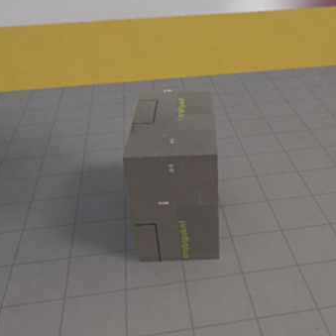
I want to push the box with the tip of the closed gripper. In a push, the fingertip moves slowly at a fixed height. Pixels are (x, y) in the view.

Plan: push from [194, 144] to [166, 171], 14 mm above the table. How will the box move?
It slides, and turns counterclockwise by about 20° (seen from above).
